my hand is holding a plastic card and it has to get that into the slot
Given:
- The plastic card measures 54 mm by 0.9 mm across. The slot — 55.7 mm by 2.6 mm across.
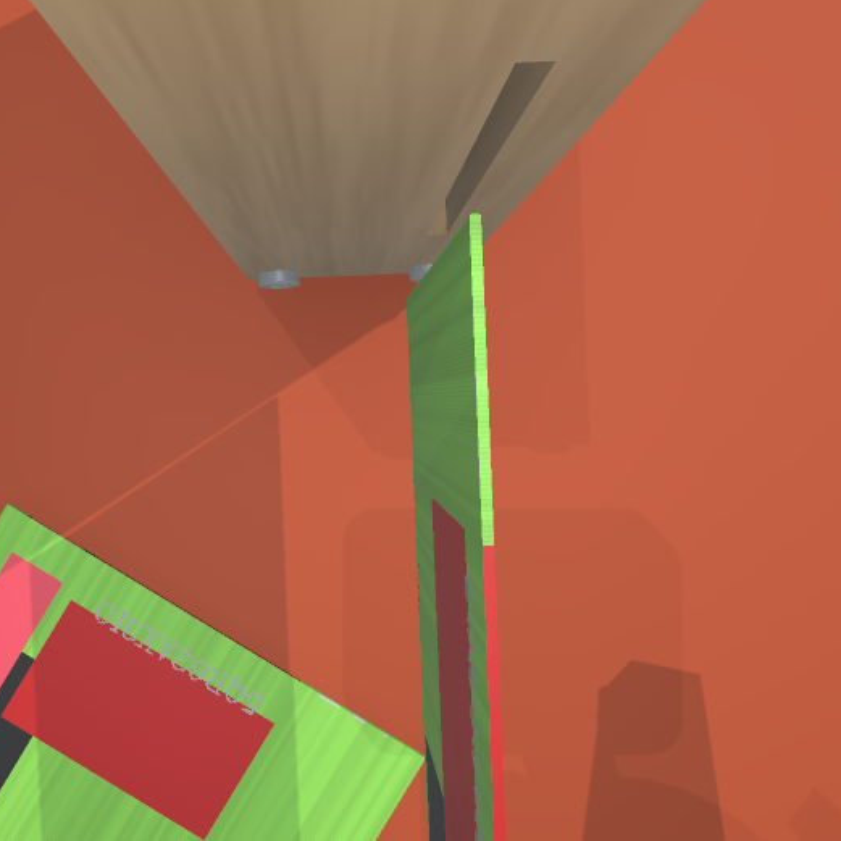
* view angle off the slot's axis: 76 degrees
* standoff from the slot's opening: 6.8 mm
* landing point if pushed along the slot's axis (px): [430, 205]
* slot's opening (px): [469, 177]
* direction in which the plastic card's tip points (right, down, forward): [-0.04, -1.00, -0.01]
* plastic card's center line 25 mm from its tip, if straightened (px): [441, 496]
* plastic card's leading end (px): [432, 267]
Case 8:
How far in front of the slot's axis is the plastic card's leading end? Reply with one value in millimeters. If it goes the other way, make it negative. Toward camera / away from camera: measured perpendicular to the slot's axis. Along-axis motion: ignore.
-10.5
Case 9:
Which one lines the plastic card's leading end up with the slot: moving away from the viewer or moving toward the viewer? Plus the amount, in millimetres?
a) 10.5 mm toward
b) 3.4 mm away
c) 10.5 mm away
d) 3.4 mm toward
a
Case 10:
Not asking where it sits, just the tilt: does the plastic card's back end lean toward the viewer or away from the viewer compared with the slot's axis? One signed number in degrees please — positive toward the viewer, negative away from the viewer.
0
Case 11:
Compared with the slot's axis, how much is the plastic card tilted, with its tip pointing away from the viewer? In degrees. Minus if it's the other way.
0
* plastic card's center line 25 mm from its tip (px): [441, 496]
